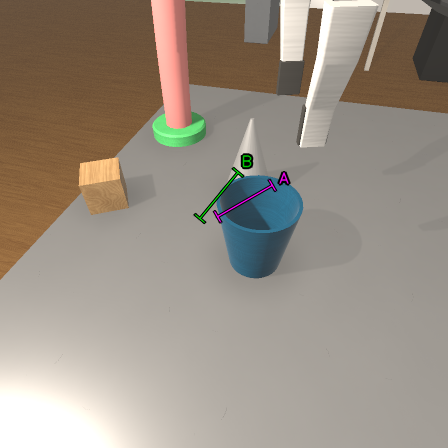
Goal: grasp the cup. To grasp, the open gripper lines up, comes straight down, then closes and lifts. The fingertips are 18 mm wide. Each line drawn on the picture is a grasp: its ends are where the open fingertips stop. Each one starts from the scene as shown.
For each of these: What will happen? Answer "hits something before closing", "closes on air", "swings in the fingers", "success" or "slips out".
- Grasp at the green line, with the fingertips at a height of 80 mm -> slips out
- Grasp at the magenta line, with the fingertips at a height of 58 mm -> hits something before closing
